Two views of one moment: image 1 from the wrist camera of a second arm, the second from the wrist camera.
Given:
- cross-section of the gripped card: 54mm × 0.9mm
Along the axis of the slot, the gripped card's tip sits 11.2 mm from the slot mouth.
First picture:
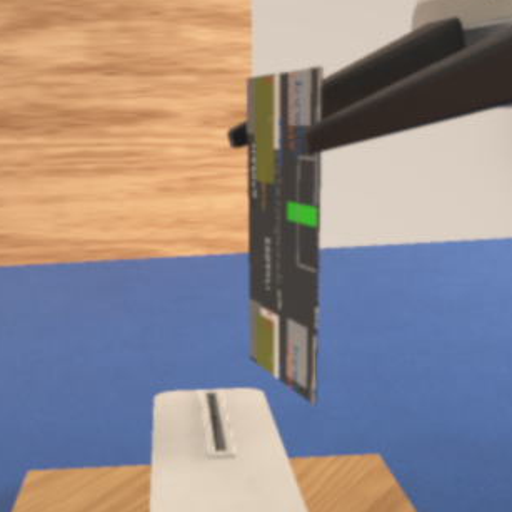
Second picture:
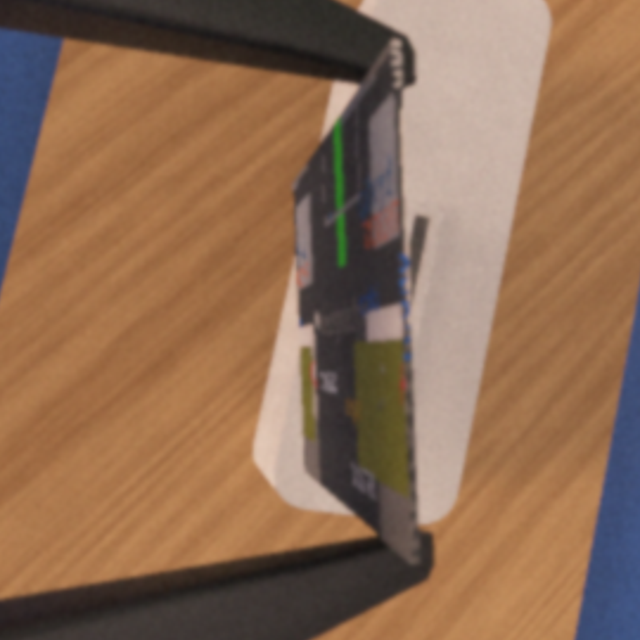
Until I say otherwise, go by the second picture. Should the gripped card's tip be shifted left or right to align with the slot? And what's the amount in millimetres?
Right, 20.3 mm
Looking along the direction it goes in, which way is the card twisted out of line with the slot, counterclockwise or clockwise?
It's twisted 14° counterclockwise out of line.
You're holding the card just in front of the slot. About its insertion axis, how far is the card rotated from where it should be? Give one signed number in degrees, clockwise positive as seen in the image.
-14°
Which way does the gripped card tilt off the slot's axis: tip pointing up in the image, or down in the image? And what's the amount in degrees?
0 degrees
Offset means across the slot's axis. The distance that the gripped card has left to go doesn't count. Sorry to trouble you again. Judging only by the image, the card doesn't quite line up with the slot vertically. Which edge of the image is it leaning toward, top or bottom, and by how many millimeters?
Top, 3.3 mm
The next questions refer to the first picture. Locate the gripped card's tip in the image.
[280, 380]
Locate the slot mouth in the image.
[215, 418]
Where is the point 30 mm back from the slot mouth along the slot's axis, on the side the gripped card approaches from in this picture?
[212, 323]
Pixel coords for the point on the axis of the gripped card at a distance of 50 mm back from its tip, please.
[280, 211]
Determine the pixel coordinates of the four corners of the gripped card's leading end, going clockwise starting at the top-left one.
[251, 360], [253, 359], [314, 403], [311, 404]
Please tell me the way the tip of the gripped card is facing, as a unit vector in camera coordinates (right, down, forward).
[0.02, 0.92, 0.39]
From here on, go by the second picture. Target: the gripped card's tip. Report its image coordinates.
[300, 327]
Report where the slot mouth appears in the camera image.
[396, 346]
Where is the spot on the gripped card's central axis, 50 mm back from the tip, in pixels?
[346, 316]
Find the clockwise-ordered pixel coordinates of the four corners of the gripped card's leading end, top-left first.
[292, 190], [298, 190], [308, 463], [303, 463]
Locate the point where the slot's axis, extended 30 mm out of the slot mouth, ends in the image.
[433, 344]
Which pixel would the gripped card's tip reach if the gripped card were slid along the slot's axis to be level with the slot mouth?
[293, 329]
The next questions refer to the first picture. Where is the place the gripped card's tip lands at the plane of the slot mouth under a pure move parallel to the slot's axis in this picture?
[280, 414]
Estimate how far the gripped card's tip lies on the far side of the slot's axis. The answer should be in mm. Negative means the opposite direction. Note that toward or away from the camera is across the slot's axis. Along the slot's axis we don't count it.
2.7
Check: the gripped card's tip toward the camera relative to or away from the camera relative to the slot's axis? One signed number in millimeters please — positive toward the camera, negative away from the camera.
-2.7
